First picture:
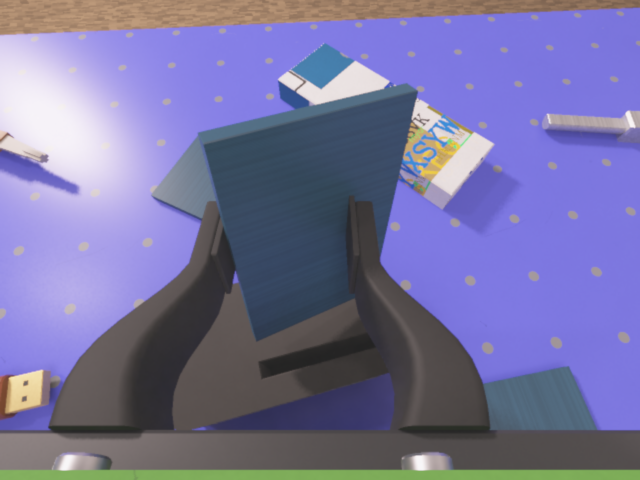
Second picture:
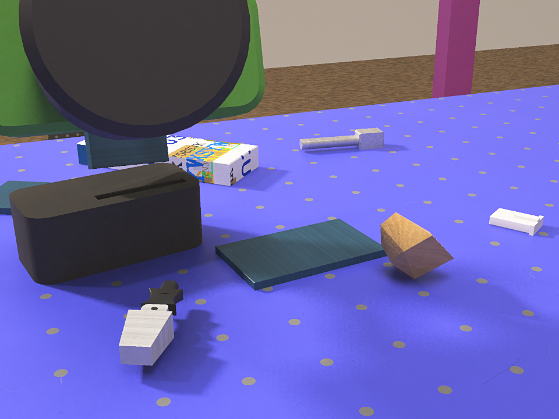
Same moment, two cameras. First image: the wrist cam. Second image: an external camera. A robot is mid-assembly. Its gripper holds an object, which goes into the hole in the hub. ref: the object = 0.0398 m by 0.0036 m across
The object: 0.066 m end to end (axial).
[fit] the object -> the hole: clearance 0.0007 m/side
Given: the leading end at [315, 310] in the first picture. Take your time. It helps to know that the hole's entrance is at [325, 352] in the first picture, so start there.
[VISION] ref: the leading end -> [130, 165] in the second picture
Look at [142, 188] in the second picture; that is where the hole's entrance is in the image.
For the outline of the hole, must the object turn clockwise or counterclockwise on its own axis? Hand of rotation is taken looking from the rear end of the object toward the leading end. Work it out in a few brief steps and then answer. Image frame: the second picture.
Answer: Across its leading end, its midline runs from [90, 169] to [166, 161]
Matched to the hole, that would run from [86, 169] to [171, 161]
So it's rolled about 12° counterclockwise
So: Clockwise
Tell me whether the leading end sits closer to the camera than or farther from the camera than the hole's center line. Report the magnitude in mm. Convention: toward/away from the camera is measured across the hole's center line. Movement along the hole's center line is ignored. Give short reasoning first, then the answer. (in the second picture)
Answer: Leading end at [130, 165], hole at [142, 188]
Gap along the axis ≈ 7.4 mm
Pushed straight in, it lands at [131, 180]
Its miss has a component of 8.5 px farther from the camera
Scale that way ≈ 0.75 px/mm
Offset = 8.5 / 0.75 = 11.3 mm
So: 11.3 mm farther
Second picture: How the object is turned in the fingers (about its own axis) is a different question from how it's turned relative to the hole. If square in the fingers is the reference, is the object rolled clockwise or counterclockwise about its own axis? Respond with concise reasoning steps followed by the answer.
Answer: Across its leading end, its midline runs from [90, 169] to [166, 161]
Square in the fingers, that would run from [84, 169] to [174, 161]
So it's rolled about 27° counterclockwise
So: Counterclockwise
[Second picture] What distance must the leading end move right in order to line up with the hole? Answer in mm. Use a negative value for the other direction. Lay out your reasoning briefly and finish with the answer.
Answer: Leading end at [130, 165], hole at [142, 188]
Gap along the axis ≈ 7.4 mm
Pushed straight in, it lands at [131, 180]
Its miss has a component of 9.6 px left
Scale that way ≈ 2.28 px/mm
Offset = 9.6 / 2.28 = 4.2 mm
So: 4.2
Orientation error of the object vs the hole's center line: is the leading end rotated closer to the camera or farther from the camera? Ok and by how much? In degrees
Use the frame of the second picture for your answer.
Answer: 17° closer
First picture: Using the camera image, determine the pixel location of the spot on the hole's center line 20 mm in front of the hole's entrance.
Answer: [326, 343]
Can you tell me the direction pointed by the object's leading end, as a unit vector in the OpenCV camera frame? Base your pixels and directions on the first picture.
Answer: [-0.01, 0.66, 0.75]
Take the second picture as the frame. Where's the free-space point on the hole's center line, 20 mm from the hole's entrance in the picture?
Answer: [138, 144]
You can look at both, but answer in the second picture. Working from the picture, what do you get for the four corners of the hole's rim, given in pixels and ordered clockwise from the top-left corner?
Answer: [94, 196], [182, 178], [186, 181], [98, 199]
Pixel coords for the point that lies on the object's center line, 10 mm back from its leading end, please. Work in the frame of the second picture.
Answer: [127, 142]
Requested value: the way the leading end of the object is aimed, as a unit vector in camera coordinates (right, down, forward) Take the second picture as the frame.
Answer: [0.09, 0.99, 0.10]
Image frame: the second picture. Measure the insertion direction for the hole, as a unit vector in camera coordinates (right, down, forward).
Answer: [0.01, 0.92, 0.38]
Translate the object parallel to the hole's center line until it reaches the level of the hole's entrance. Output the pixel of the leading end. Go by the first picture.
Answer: [315, 315]
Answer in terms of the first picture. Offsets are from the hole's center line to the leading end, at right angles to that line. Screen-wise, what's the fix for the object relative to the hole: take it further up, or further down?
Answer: Take it further down on the screen.
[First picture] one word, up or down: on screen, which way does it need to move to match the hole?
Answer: down
